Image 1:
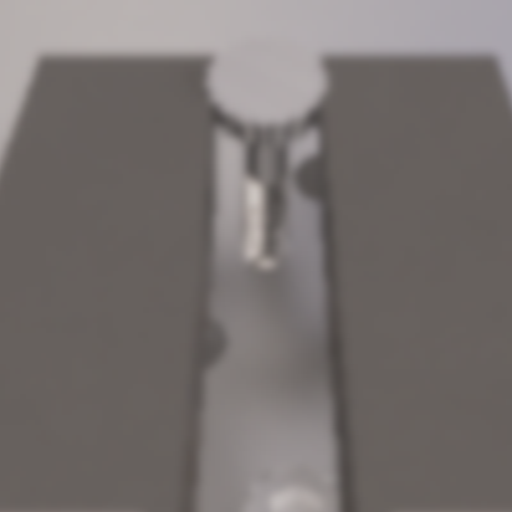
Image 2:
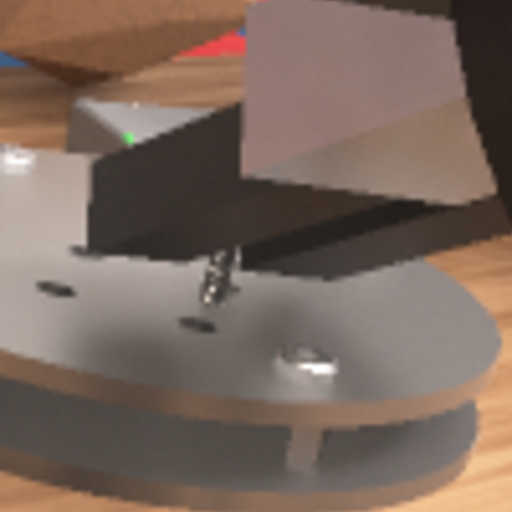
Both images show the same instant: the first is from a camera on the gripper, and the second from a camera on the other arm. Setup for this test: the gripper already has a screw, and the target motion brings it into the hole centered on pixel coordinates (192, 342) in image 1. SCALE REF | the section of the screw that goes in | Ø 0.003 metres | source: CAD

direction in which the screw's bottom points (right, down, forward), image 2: [-0.22, 0.92, 0.32]
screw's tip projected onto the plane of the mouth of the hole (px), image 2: (211, 304)
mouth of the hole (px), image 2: (196, 325)
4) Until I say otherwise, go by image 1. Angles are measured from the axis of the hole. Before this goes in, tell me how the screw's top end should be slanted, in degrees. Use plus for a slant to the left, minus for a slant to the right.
+3.2°
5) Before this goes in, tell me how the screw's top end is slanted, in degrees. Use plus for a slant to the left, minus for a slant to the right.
-3.2°
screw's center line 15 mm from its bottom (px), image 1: (266, 88)
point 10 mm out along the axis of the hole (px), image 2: (216, 232)
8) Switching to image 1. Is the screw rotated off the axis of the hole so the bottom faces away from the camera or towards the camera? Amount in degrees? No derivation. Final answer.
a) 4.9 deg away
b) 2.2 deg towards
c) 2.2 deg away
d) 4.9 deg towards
b
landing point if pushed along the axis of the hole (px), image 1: (266, 251)
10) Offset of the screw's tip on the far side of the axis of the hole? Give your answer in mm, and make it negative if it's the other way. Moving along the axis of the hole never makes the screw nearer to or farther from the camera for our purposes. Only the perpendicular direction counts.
6.1
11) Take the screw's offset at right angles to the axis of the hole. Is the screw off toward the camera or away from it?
away
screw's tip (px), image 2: (211, 302)
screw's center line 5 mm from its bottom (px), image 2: (222, 256)
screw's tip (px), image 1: (266, 249)
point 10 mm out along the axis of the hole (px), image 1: (179, 244)
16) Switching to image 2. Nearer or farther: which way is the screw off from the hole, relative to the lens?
Farther
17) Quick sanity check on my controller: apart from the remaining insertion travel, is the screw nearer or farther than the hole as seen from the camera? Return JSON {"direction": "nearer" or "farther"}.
{"direction": "farther"}
